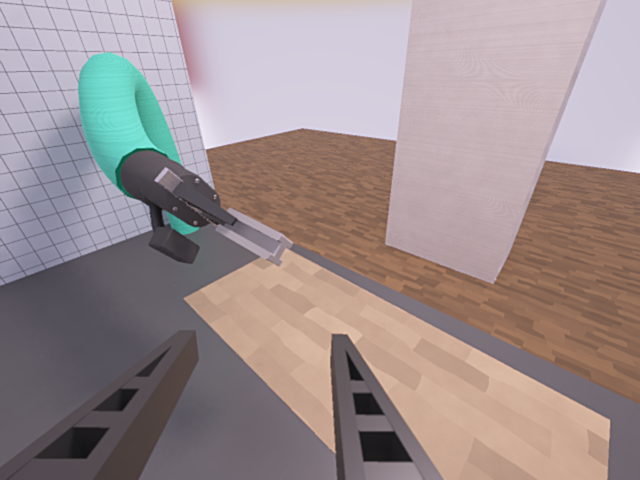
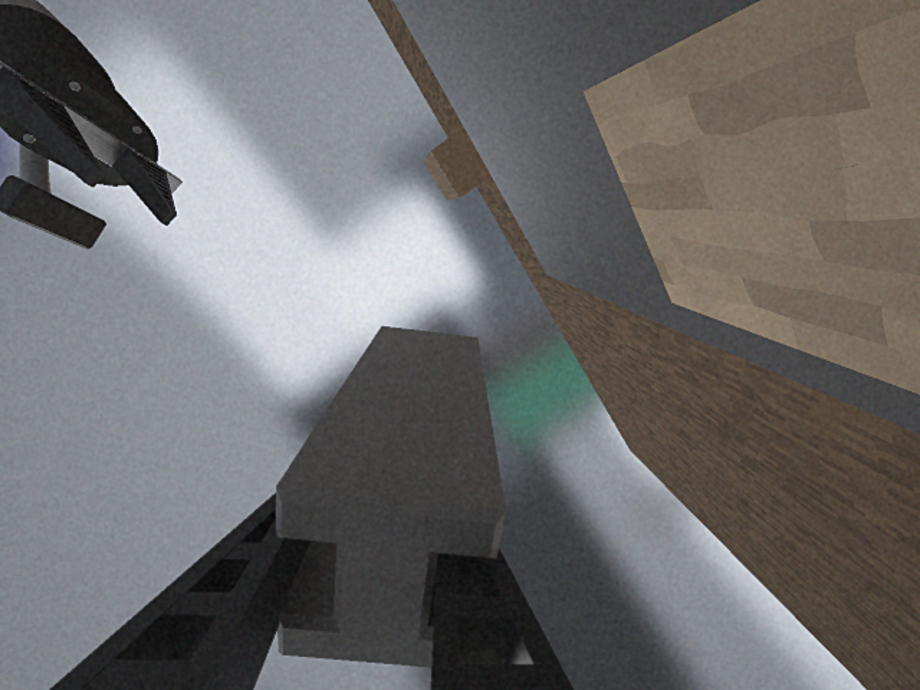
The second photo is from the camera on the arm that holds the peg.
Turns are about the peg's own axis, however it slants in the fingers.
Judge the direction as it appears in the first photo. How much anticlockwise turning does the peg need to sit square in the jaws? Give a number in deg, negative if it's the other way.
-5
